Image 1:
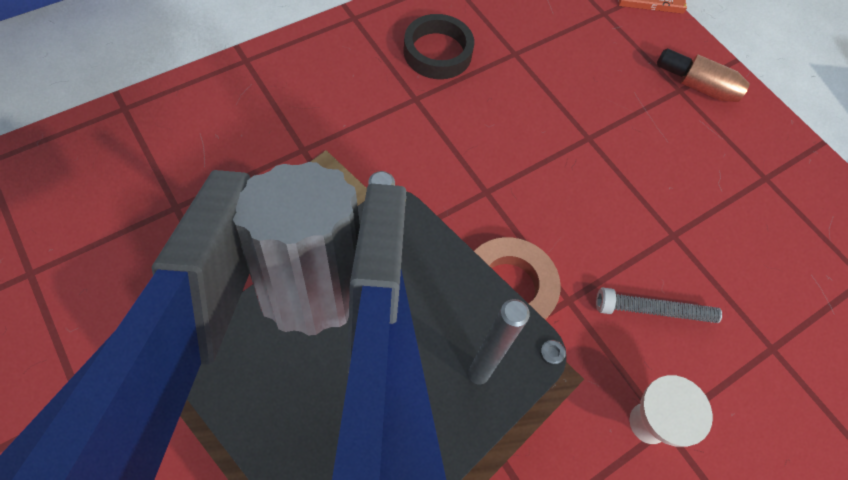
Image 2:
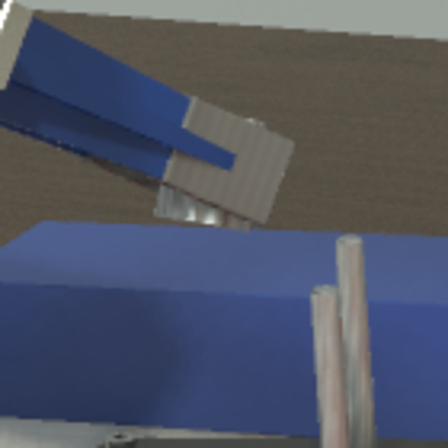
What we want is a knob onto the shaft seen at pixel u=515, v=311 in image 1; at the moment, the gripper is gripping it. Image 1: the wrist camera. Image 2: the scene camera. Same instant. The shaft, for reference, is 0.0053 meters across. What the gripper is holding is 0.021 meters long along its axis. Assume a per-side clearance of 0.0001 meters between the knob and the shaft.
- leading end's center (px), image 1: [313, 291]
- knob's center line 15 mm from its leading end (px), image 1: [300, 228]
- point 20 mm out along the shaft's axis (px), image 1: [542, 266]
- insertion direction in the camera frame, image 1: [-0.07, 0.45, 0.89]
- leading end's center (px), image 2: [202, 224]
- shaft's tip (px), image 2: [325, 288]
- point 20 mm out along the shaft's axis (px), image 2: [317, 179]
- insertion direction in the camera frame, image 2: [0.08, 0.99, 0.09]
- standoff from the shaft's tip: 6 mm
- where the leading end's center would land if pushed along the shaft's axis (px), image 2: [204, 254]
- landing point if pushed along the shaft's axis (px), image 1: [316, 304]

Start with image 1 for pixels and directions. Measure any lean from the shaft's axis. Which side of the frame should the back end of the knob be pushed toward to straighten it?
Right

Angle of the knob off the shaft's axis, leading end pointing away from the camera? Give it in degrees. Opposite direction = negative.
-18
